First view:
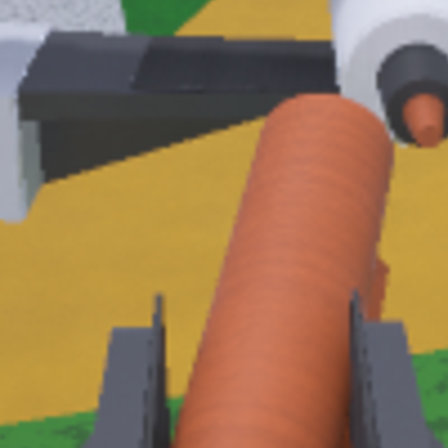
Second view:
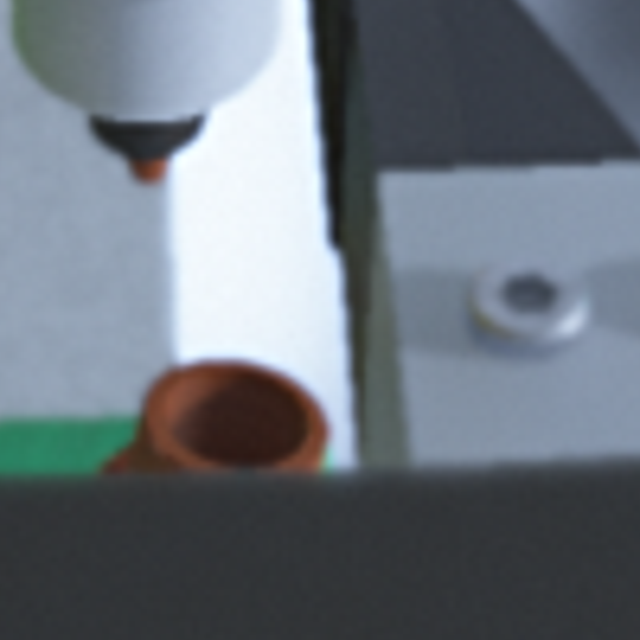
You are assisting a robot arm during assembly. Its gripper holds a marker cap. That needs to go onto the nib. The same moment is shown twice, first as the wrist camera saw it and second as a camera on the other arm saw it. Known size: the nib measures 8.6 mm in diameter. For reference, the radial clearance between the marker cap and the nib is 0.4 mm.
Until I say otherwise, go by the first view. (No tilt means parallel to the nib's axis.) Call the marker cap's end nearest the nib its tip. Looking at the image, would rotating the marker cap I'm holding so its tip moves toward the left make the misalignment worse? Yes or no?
No

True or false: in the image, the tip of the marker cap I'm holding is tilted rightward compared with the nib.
True

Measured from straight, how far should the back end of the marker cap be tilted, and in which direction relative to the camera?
7°, toward the camera

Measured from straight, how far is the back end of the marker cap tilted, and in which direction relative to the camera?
7°, away from the camera

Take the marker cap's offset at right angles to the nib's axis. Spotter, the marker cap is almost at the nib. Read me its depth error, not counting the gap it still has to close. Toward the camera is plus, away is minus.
+7.2 mm

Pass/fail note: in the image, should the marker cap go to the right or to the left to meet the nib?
To the right

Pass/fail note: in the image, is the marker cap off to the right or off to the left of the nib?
Off to the left
